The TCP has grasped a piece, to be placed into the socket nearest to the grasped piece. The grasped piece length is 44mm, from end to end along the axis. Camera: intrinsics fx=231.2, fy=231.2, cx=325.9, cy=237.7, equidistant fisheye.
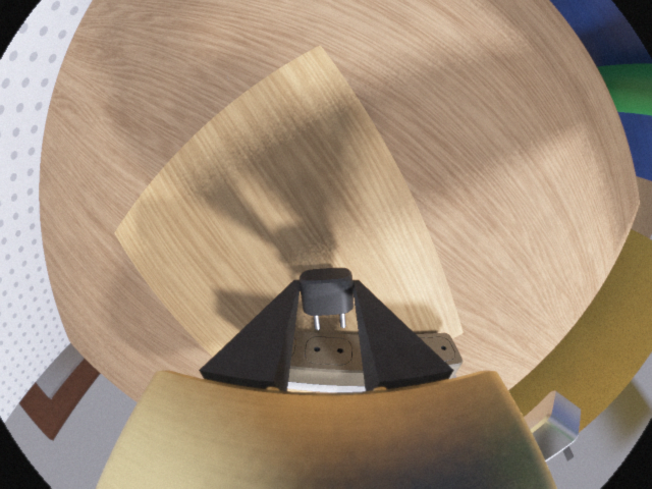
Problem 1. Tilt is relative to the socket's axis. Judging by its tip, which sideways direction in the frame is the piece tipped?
Right
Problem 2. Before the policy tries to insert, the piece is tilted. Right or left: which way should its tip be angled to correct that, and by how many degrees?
Left, 8.1 degrees
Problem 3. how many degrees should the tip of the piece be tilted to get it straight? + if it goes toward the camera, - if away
-7.3°
